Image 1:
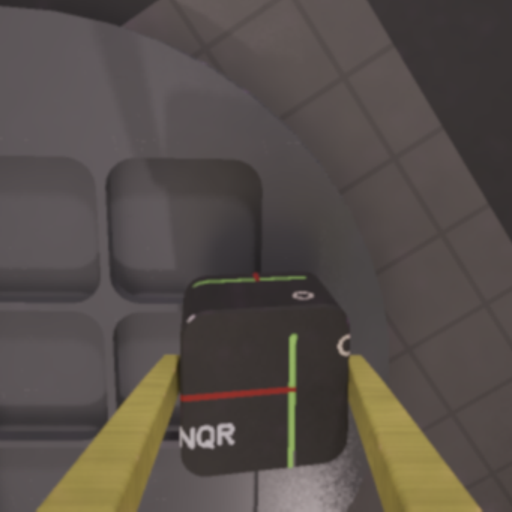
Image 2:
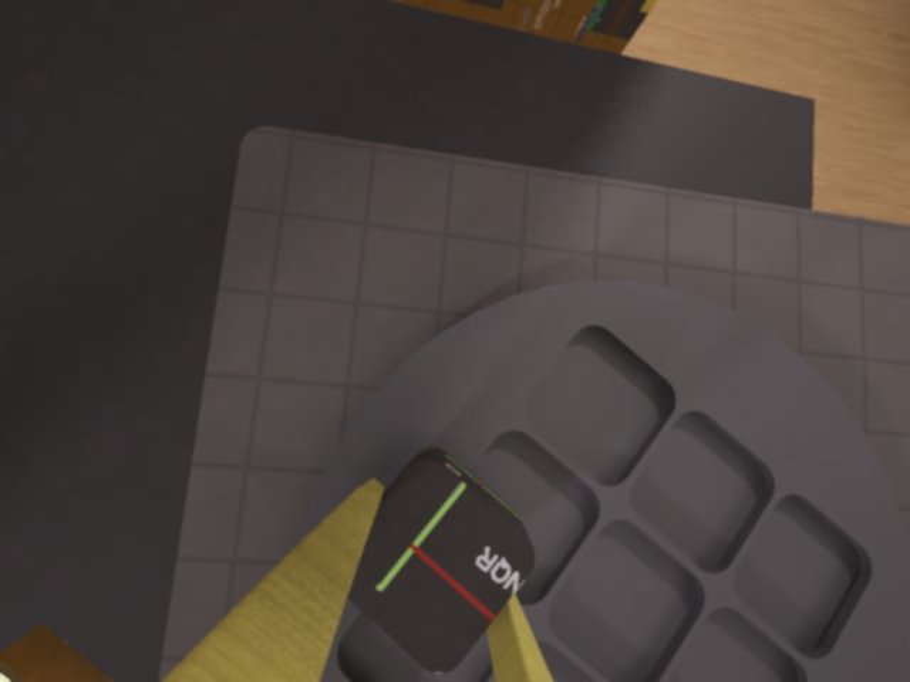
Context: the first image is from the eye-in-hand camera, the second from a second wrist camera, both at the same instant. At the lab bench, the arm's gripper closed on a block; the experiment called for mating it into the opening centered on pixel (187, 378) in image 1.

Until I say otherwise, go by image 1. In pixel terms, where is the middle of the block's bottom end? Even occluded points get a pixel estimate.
[254, 340]

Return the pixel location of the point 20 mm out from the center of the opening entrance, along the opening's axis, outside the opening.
[178, 413]

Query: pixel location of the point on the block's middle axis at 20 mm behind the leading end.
[261, 367]

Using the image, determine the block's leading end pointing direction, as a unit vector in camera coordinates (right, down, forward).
[-0.16, -0.07, 0.98]

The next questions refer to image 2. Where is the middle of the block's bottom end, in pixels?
[438, 532]

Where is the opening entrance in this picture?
[520, 516]

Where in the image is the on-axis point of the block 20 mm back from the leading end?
[434, 549]

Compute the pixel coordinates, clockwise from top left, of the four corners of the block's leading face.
[430, 441], [529, 524], [447, 628], [350, 540]

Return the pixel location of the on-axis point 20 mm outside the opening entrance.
[535, 529]

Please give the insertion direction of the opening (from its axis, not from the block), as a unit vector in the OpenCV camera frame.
[-0.14, 0.12, 0.98]

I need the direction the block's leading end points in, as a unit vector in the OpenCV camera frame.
[0.05, 0.12, 0.99]

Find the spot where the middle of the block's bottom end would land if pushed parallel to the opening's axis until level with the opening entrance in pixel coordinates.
[435, 523]

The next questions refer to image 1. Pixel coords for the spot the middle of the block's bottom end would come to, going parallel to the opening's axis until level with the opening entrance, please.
[255, 323]

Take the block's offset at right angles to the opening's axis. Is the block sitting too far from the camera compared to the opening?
No

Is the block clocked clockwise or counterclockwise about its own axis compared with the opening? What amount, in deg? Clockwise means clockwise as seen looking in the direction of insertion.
0°

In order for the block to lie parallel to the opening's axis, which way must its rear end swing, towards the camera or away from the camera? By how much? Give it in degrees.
8° away

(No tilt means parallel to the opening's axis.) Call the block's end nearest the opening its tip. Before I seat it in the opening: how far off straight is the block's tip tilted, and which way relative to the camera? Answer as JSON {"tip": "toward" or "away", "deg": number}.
{"tip": "away", "deg": 8}

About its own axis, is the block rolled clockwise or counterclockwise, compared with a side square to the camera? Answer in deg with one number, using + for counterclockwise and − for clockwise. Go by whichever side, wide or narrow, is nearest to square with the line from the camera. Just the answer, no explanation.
-14

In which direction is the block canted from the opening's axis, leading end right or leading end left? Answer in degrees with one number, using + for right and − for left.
-7

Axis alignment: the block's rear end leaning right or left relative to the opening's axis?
Right

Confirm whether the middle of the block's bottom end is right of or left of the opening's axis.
Right

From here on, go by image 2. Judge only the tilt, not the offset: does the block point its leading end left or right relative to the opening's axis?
Right

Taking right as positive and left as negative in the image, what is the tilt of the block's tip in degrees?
11°
